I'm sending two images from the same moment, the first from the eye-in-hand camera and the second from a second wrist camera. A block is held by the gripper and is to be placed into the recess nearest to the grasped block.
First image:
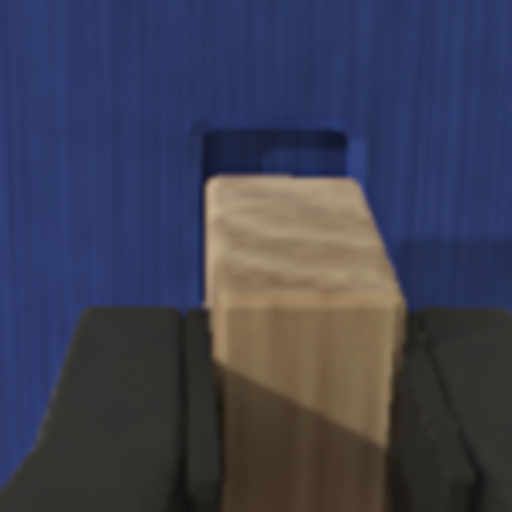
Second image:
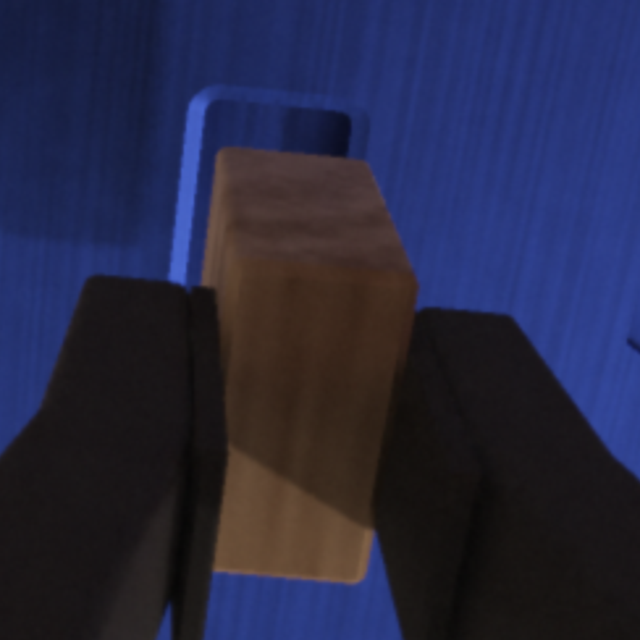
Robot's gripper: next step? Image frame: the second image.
It's lined up and straight, so guide it straight in.
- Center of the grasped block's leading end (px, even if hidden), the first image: (279, 310)
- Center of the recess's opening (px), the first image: (273, 260)
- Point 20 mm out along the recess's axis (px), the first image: (285, 327)
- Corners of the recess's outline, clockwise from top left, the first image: (202, 131), (350, 132), (339, 381), (200, 381)
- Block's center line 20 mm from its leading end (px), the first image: (293, 390)
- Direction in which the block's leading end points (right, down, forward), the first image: [0.00, -0.41, 0.91]
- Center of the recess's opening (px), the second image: (263, 237)
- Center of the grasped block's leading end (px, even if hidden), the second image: (274, 286)
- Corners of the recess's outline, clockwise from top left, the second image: (206, 99), (355, 114), (315, 366), (176, 352)
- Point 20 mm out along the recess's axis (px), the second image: (274, 303)
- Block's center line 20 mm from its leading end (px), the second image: (289, 365)
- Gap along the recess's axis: 15 mm
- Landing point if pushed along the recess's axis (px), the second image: (266, 238)
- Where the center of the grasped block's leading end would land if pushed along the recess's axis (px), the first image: (270, 260)

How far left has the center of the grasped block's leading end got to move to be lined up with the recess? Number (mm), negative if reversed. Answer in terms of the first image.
0
